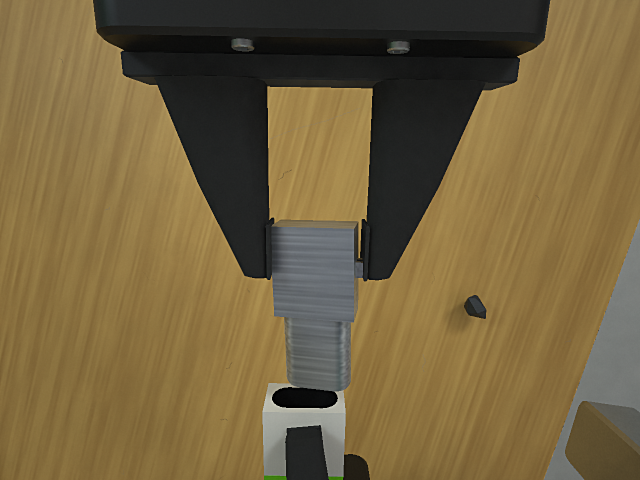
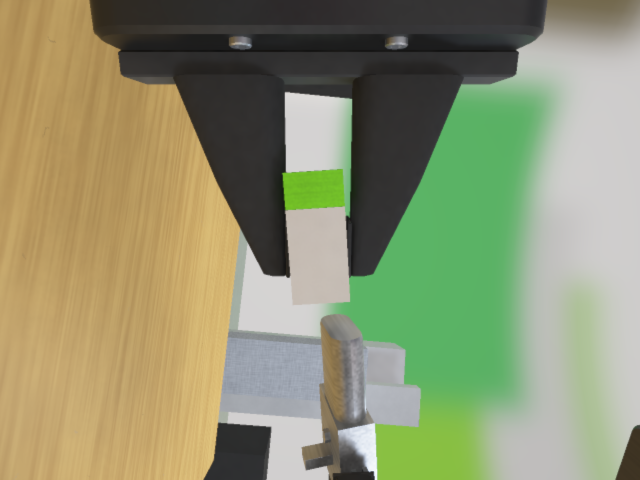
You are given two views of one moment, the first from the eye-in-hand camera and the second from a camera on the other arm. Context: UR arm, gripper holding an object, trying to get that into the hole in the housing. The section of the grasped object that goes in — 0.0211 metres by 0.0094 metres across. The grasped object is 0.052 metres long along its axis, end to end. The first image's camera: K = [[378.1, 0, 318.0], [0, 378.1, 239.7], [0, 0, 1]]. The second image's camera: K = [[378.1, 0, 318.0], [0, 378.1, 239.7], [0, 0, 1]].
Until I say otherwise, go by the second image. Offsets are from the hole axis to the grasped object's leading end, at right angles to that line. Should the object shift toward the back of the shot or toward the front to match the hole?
Toward the back
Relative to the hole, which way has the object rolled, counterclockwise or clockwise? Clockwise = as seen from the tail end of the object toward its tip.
Clockwise
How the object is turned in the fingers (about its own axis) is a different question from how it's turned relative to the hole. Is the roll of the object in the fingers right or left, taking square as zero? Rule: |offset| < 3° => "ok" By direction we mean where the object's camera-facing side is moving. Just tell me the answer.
Right
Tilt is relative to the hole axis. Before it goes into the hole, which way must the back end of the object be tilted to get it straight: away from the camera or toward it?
The back end must be tilted 2° toward the camera.
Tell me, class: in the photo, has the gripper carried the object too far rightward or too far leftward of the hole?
It has carried it too far rightward.
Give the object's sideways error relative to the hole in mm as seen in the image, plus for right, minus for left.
+4.9 mm
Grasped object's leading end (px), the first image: (318, 380)
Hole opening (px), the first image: (304, 397)
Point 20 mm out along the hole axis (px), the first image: (305, 345)
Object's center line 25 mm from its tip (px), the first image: (317, 309)
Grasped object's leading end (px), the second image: (340, 326)
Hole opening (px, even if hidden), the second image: (321, 290)
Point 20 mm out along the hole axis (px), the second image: (325, 353)
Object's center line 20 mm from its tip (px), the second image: (343, 388)
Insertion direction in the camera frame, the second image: [-0.06, -0.99, -0.13]
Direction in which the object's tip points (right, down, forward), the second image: [-0.06, -0.98, -0.17]
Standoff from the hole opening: 0.99 cm
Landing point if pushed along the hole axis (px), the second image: (338, 293)
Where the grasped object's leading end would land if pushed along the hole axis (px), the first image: (318, 406)
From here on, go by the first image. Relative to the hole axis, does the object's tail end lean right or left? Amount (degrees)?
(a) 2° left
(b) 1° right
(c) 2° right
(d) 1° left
a
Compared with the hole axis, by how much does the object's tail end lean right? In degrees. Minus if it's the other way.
-2
